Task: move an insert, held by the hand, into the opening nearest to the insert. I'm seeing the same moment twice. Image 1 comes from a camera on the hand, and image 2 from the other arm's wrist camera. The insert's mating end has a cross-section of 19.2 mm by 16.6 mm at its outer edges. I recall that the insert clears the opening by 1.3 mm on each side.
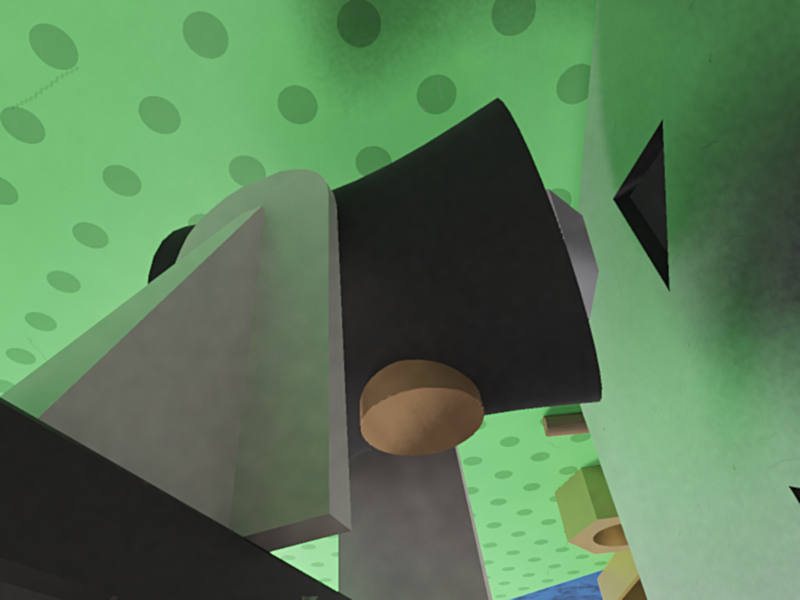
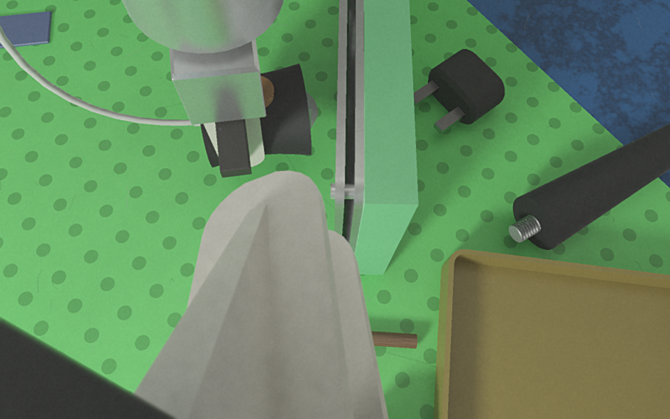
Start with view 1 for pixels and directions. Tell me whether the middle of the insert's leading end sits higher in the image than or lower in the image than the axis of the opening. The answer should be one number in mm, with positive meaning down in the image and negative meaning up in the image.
+4
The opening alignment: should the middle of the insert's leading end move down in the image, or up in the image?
up
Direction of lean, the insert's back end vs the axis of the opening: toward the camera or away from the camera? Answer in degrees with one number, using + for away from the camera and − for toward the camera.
+4
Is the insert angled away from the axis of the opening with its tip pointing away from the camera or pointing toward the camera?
toward
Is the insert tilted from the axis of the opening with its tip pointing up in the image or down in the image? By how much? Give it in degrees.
up, 11°
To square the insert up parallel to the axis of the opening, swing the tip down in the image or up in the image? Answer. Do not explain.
down
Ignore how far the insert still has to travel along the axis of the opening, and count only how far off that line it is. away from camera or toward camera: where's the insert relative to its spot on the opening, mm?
toward camera, 4 mm
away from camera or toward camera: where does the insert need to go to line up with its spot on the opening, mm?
away from camera, 4 mm
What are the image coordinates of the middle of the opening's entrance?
(645, 205)
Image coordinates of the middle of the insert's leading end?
(586, 240)
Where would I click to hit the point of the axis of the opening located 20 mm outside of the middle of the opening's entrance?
(510, 227)
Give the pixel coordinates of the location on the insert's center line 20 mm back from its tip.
(453, 286)
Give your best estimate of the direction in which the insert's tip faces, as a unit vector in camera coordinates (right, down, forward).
[0.93, -0.32, -0.18]
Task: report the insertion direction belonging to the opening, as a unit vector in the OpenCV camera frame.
[0.98, -0.15, -0.10]
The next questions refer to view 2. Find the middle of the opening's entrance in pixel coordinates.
(337, 115)
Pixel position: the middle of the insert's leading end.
(316, 108)
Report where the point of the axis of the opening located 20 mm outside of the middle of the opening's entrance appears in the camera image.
(298, 114)
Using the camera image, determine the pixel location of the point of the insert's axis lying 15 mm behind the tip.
(287, 112)
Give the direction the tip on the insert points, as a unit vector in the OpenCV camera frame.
[0.98, -0.14, 0.13]
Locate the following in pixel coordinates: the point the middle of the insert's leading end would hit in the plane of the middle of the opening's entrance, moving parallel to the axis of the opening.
(337, 109)
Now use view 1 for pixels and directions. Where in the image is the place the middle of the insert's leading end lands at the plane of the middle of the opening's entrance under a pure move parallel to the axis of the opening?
(661, 228)
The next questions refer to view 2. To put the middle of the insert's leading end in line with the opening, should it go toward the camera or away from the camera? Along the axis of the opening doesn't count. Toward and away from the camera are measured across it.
away
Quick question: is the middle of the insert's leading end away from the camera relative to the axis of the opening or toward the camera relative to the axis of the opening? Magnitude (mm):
toward, 5 mm
